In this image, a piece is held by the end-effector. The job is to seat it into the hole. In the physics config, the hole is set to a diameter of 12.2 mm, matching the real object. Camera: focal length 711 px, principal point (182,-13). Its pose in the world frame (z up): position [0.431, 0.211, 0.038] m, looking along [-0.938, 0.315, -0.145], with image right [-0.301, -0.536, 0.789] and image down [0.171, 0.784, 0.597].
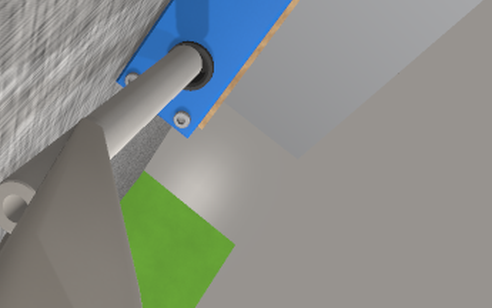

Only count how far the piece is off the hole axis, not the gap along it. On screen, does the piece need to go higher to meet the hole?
No
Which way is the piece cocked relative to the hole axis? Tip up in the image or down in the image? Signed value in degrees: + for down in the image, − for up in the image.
1
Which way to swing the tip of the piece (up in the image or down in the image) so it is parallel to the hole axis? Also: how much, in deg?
up, 1°
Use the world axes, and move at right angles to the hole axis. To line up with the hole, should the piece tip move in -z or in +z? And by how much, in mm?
+z, 1.2 mm
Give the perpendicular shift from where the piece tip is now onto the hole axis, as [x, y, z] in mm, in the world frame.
[0.0, 3.7, 1.2]
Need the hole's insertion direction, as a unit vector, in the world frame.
[-1.00, 0.00, 0.00]
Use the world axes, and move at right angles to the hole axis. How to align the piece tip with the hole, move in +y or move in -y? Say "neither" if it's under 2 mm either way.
+y
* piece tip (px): (185,62)
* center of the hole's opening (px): (188,66)
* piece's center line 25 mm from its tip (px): (160,84)
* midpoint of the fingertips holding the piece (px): (73,149)
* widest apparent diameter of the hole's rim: 36 px
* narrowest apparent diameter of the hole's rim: 33 px
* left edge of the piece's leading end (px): (168,60)
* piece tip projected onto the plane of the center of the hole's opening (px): (191,56)
